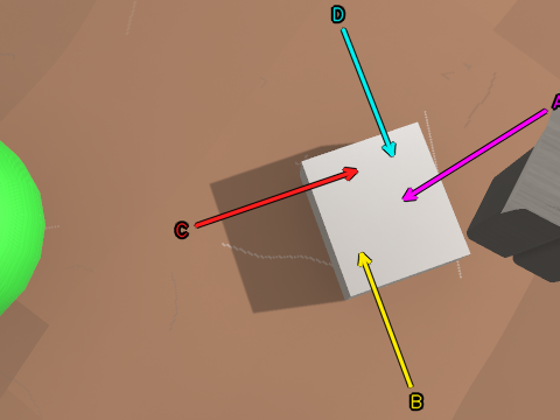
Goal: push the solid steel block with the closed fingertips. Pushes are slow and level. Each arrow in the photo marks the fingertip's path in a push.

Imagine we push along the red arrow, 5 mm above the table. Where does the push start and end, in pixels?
From (196, 225) to (355, 171)

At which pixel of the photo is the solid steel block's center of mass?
(380, 212)

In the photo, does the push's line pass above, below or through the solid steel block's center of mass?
Above it

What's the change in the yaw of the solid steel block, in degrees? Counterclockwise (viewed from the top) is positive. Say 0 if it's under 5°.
-35
